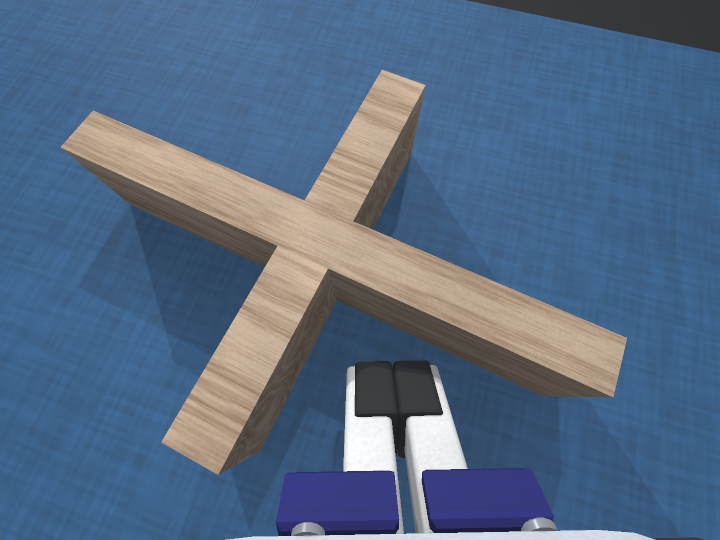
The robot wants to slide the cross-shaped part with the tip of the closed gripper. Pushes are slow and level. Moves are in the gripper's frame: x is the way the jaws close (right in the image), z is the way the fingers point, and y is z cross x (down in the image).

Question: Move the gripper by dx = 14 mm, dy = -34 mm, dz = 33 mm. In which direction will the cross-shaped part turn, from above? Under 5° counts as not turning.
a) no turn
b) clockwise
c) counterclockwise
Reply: c

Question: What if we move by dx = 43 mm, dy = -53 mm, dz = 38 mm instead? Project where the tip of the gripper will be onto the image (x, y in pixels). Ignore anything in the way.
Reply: (517, 171)

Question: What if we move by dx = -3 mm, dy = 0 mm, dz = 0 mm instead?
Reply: (382, 382)
